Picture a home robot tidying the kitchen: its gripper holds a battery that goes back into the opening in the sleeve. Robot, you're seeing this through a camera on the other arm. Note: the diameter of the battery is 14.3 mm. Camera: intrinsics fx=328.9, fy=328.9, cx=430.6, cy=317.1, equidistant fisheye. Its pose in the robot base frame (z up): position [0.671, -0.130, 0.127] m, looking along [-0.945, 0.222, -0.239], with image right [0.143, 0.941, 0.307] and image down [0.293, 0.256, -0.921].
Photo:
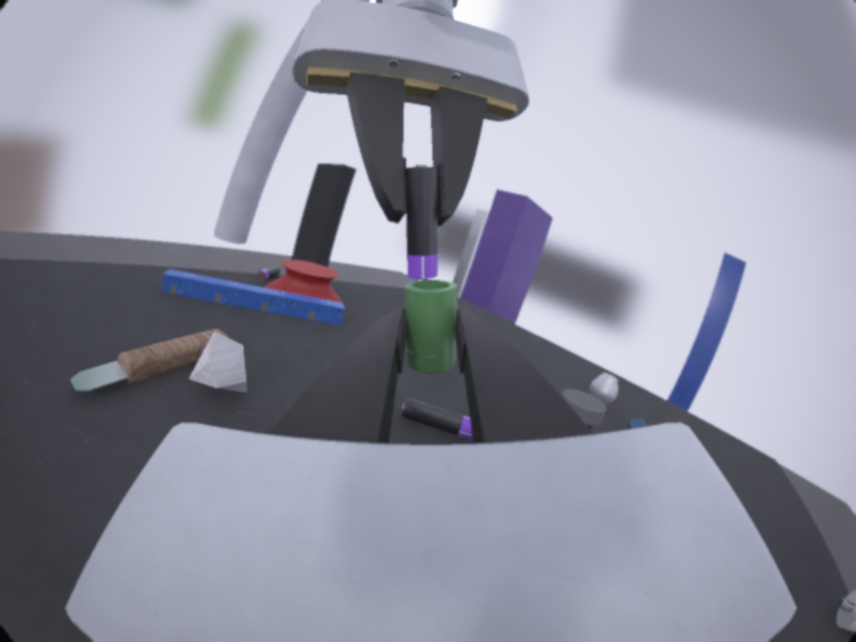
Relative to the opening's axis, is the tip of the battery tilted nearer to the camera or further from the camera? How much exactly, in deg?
3° further
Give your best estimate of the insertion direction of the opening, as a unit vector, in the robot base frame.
[-0.03, 0.31, -0.95]
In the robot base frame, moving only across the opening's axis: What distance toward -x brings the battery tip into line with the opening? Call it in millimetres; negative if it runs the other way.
-15
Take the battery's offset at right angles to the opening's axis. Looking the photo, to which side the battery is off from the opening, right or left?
Left
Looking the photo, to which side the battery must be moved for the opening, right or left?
Right
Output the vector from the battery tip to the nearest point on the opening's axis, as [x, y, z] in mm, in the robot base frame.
[14.9, 1.8, 0.1]
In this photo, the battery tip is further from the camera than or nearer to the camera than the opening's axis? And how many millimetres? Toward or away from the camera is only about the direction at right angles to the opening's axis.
Can't tell exactly from this view: somewhere between 12 mm further and 23 mm further. A closer look or another angle would help.
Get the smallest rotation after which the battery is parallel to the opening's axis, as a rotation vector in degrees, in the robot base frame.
[-1, -2, -1]
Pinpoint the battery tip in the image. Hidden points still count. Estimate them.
[422, 275]
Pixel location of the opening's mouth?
[431, 284]
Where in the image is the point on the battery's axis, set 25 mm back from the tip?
[421, 222]
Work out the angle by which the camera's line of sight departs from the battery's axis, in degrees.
76
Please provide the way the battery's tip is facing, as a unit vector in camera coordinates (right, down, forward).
[0.01, 0.93, 0.37]
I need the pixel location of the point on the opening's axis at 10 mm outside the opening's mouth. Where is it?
[431, 261]
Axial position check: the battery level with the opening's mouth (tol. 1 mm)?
yes
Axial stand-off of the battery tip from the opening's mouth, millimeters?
1 mm
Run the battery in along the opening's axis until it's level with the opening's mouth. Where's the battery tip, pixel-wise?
[422, 277]
